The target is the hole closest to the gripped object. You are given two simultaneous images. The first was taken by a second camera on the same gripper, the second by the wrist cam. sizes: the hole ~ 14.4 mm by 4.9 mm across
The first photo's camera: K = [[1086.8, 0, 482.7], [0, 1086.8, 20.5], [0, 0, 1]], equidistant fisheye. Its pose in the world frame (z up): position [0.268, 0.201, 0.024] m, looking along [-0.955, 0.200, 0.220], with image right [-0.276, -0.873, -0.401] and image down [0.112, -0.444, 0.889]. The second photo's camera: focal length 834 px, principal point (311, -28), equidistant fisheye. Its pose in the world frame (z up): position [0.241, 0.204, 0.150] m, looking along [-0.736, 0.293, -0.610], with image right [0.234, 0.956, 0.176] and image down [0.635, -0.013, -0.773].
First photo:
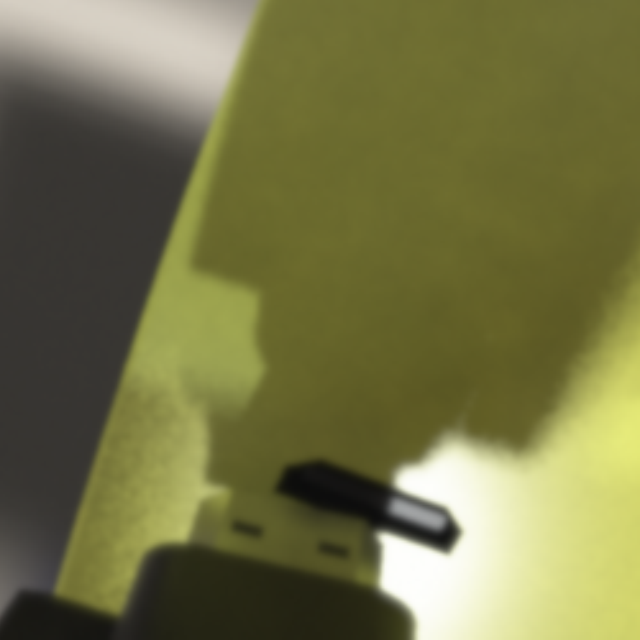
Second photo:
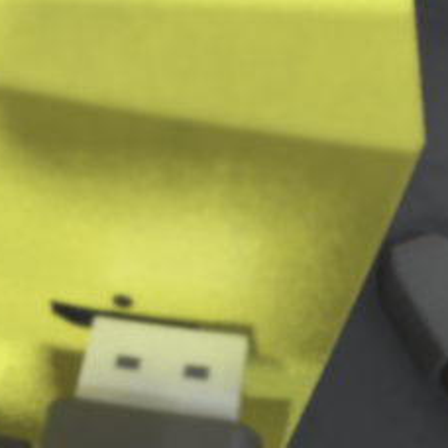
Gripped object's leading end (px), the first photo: (292, 525)
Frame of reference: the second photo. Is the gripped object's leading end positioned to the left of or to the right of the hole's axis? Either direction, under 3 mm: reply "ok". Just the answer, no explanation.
Right
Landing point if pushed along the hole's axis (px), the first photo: (296, 509)
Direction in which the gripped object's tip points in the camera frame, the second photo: [0.08, -0.63, 0.77]
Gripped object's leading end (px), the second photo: (172, 336)
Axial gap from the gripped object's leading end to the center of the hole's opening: 0.20 cm
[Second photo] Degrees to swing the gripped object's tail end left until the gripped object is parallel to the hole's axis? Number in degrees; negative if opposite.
-2
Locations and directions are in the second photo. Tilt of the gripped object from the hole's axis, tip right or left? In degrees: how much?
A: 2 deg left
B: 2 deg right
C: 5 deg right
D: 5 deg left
B
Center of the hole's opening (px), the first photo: (373, 504)
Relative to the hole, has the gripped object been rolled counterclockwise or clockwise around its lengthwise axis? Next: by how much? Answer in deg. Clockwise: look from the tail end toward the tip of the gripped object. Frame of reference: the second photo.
Counterclockwise, 8 deg
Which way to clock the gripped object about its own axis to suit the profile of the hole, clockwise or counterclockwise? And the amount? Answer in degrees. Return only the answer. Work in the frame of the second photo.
Clockwise, 8 deg
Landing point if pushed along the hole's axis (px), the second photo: (175, 318)
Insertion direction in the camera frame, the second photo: [0.04, -0.61, 0.79]
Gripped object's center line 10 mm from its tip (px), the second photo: (153, 434)
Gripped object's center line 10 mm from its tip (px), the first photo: (273, 616)
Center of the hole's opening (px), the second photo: (123, 324)
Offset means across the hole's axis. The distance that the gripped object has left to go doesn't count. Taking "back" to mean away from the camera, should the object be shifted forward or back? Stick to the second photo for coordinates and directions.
back
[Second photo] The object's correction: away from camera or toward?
Away from the camera.
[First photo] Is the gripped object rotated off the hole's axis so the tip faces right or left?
Left
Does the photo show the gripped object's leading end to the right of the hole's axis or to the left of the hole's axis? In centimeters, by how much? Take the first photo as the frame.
Left, 0.54 cm
